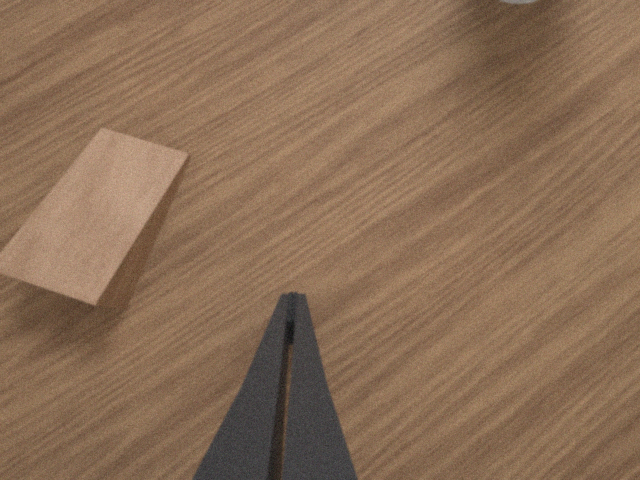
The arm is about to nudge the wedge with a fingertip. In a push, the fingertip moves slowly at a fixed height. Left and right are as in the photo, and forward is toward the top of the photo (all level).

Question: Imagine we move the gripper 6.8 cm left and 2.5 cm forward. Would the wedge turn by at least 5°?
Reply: No.

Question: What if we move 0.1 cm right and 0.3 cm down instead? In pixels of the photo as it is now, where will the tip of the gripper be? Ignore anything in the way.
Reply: (297, 303)
